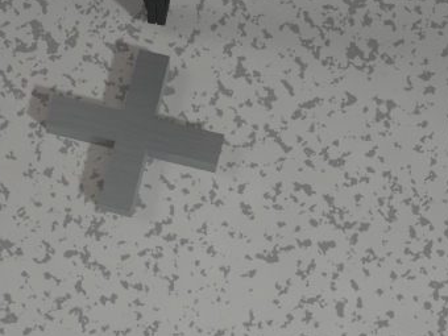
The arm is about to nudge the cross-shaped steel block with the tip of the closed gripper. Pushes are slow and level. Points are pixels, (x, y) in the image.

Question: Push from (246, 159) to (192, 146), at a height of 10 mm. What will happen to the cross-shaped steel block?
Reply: It slides along with almost no turn.
